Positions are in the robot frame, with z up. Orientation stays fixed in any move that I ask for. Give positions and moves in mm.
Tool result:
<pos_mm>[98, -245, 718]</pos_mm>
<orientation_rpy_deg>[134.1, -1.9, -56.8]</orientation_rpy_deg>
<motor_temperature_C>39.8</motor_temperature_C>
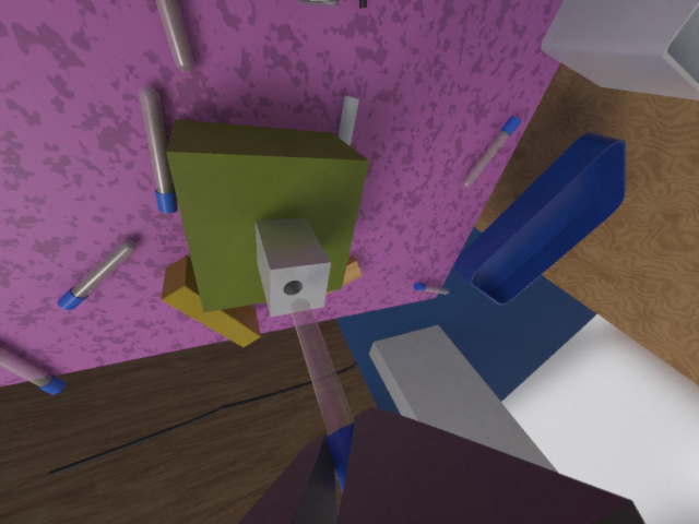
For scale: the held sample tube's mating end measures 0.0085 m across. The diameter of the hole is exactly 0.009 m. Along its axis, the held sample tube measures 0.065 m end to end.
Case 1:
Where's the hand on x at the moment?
98
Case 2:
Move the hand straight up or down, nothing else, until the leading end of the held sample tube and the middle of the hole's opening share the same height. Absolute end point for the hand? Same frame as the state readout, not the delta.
[98, -245, 710]
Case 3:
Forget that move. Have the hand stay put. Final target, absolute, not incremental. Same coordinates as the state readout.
[98, -245, 718]
